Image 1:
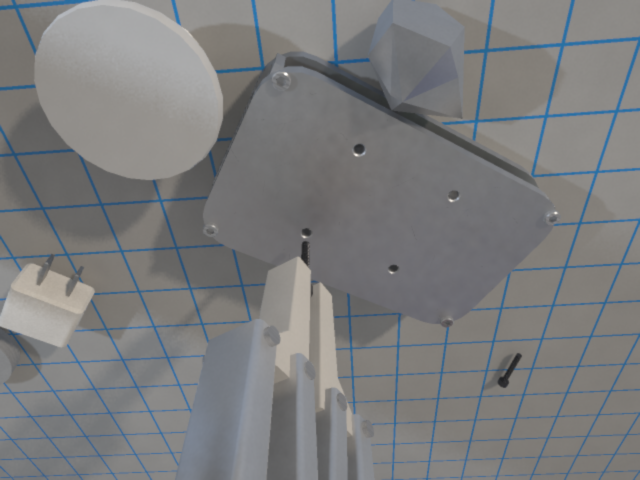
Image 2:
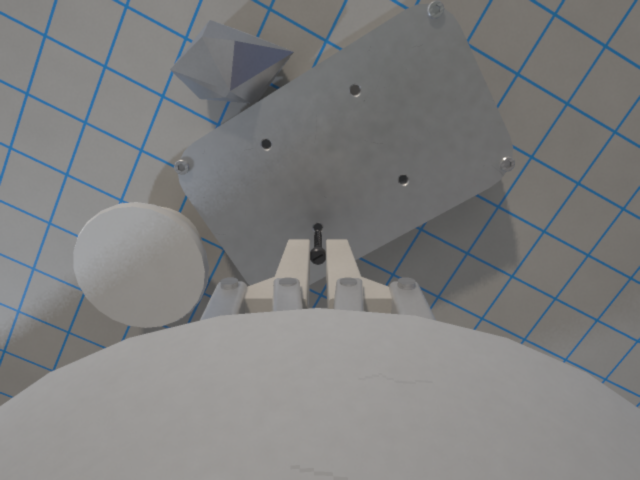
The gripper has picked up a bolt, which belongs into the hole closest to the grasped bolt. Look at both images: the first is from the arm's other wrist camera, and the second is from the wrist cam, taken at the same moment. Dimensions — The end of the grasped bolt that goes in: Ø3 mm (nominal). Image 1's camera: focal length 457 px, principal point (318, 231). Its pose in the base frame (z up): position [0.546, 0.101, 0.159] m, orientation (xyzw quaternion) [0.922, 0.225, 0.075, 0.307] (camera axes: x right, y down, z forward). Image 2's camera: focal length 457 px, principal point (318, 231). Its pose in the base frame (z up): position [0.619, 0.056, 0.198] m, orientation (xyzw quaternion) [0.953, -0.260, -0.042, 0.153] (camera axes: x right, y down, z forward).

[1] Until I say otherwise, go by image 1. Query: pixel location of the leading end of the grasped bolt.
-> (305, 243)
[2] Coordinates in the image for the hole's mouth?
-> (306, 233)
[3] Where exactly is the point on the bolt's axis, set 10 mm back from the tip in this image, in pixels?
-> (305, 261)
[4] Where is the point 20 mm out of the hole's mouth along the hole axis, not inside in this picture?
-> (305, 268)
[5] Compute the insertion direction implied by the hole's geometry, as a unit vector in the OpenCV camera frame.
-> [0.00, -0.60, 0.80]
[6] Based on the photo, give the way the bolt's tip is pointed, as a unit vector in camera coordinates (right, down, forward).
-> [0.00, -0.60, 0.80]
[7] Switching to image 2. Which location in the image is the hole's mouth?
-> (317, 227)
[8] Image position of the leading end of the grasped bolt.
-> (318, 233)
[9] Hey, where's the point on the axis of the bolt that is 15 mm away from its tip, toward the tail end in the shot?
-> (318, 246)
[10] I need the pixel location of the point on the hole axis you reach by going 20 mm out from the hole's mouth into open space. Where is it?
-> (317, 244)
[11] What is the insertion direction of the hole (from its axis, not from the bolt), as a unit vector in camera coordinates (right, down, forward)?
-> [0.00, -0.31, 0.95]
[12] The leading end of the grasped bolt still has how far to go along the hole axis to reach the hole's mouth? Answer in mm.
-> 6 mm
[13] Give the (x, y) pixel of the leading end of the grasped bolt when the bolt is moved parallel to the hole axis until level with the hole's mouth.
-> (318, 228)
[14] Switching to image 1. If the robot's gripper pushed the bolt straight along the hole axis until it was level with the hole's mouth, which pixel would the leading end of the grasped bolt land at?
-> (306, 233)
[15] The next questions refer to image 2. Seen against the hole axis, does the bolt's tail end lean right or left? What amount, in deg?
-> 0 degrees
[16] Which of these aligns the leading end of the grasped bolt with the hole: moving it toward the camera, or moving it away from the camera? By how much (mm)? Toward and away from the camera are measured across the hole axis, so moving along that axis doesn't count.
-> 0 mm
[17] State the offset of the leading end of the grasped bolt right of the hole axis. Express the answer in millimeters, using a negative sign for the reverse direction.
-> 0
